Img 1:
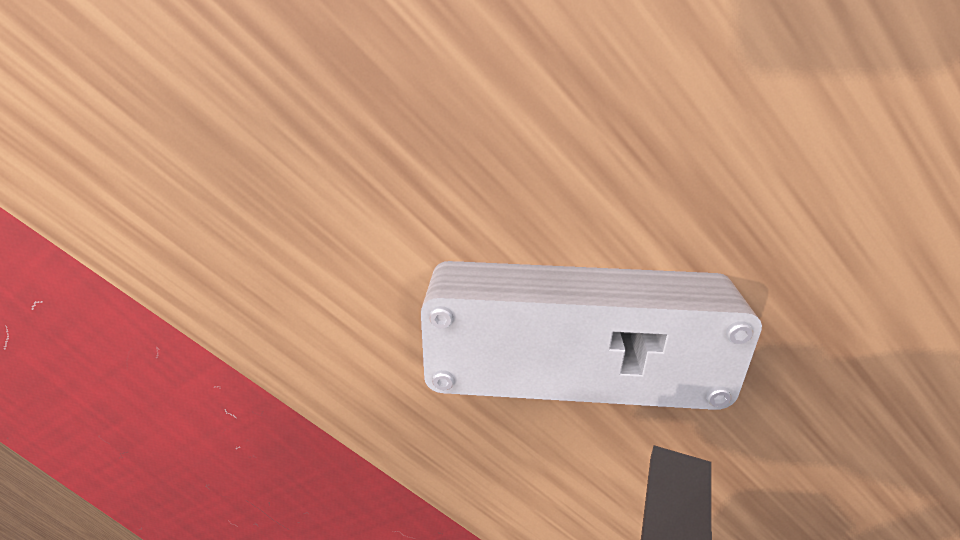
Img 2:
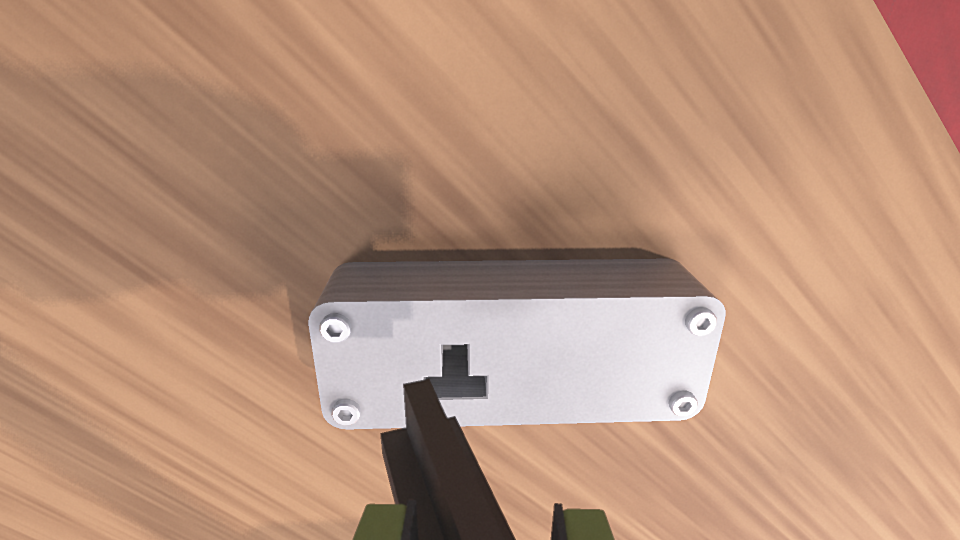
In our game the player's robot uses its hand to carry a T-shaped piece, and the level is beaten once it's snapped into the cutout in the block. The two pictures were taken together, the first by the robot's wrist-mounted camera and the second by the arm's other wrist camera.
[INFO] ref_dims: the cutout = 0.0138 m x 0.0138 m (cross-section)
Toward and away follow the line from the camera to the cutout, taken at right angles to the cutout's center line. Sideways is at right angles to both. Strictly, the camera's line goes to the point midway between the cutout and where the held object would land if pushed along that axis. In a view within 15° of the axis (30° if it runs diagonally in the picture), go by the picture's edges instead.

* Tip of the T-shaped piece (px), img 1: [676, 470]
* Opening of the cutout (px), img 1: [635, 355]
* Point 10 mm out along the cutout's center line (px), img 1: [643, 380]
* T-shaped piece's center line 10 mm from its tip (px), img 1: [673, 508]
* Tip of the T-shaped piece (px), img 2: [418, 413]
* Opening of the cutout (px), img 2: [455, 372]
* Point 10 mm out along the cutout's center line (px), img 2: [455, 402]
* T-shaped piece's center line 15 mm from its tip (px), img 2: [444, 482]
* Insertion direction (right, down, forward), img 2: [-0.05, -0.41, 0.91]
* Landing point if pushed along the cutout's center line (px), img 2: [426, 326]
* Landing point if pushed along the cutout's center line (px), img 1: [649, 389]
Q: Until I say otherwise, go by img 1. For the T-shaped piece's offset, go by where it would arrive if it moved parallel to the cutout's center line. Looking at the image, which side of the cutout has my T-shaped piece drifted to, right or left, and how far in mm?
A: Right, 0.7 mm
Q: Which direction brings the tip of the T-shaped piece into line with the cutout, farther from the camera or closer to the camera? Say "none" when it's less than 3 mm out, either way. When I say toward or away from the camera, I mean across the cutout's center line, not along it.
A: Closer
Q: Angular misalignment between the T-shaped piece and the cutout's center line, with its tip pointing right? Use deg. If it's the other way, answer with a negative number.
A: 17
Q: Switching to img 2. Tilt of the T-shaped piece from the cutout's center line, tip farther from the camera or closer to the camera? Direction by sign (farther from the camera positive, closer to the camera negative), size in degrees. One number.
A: 3
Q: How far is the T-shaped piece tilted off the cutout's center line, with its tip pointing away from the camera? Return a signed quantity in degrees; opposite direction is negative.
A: 3
